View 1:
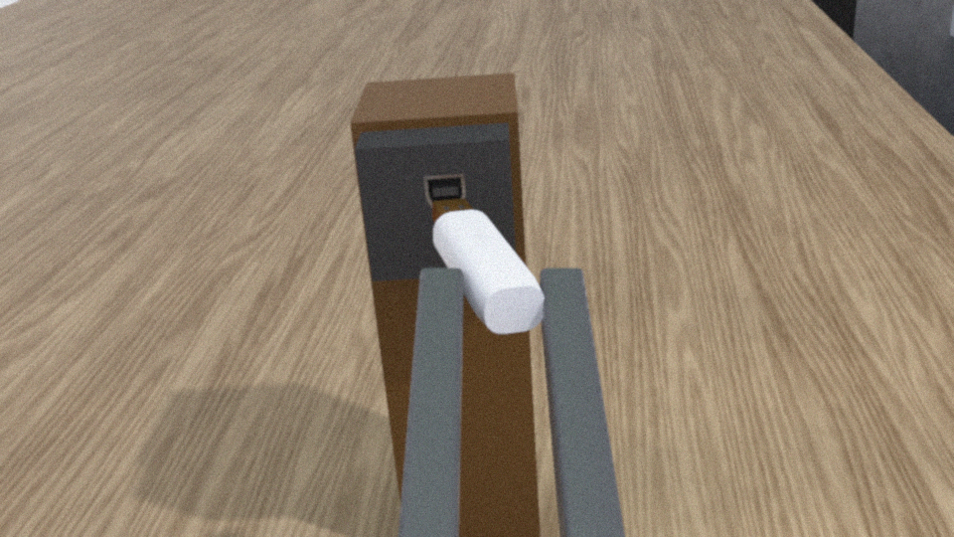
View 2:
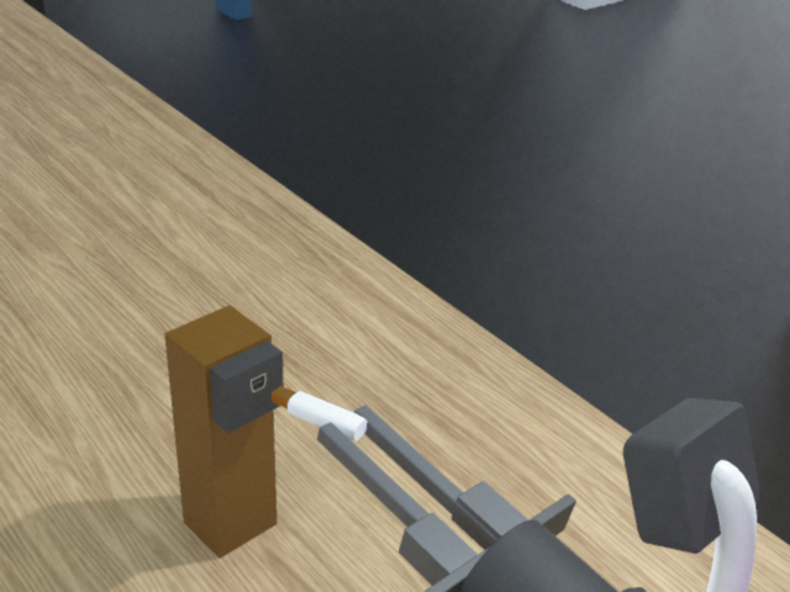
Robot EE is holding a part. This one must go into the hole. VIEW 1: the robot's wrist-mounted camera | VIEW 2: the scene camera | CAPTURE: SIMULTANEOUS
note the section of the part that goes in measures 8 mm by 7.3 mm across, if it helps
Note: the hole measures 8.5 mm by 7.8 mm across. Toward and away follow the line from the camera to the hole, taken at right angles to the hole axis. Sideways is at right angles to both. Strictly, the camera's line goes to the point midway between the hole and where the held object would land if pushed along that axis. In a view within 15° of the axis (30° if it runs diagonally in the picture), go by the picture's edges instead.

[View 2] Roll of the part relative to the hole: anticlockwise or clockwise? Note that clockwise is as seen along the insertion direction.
clockwise

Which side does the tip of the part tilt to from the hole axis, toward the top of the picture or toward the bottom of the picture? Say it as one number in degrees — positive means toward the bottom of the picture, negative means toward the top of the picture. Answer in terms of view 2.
13

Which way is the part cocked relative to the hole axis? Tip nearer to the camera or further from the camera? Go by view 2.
nearer

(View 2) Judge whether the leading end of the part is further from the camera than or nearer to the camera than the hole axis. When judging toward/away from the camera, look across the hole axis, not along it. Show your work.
View 2: tip at (275, 394), hole at (258, 383)
View 1: tip at (448, 213), hole at (445, 192)
Let g be the gap along the axis, d the offset away from view 2's camera, and s the offset downward in view 2
s ≈ -1.0 mm
In view 2 it looks 10.9 mm out along the axis: 0.77 g + 0.64 d = 10.9
In view 1 it looks 1.3 mm across the axis (right is positive): 0.73 d - 0.69 s = 1.3
Solving: g = 13.5 mm, d = 0.8 mm
So: further

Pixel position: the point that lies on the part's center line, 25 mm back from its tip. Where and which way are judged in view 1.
(475, 253)

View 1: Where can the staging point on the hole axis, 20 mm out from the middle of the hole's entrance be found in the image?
(442, 224)

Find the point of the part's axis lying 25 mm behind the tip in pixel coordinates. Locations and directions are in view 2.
(314, 410)

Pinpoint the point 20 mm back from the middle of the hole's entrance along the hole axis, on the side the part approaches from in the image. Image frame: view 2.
(281, 401)

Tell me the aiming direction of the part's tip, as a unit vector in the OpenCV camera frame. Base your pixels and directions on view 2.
[-0.86, -0.30, 0.42]

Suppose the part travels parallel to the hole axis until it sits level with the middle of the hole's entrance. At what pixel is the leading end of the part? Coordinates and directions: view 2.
(260, 382)

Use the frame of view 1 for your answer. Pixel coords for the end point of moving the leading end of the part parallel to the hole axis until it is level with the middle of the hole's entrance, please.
(450, 192)

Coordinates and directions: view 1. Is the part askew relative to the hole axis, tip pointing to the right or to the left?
left

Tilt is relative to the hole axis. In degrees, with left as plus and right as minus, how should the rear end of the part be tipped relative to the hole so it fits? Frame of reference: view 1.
+15°
